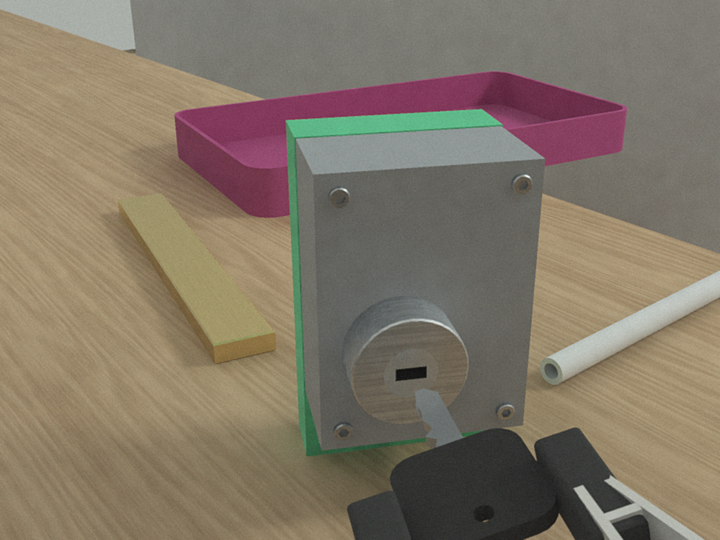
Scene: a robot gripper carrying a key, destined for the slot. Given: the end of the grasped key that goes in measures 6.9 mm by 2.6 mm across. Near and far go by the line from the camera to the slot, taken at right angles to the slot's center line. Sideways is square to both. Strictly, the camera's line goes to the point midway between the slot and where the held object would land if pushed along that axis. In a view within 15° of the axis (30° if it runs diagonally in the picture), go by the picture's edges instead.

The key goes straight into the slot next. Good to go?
No. Turn the key 14° clockwise, as seen from its back end. Then slide it straight in.
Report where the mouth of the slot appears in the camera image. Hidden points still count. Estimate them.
[411, 373]
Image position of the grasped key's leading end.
[420, 394]
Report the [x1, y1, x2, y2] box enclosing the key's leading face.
[414, 388, 426, 401]
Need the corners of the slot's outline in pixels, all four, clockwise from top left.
[395, 369], [426, 365], [426, 377], [395, 381]
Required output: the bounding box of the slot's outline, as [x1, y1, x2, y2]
[395, 365, 426, 381]
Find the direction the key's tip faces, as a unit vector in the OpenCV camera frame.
[-0.21, -0.40, 0.89]
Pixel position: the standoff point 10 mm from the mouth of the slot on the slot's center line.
[422, 396]
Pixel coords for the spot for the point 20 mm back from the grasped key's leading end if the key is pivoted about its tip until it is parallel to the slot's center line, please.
[446, 447]
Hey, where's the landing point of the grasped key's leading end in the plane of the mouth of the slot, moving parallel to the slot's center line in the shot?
[410, 373]
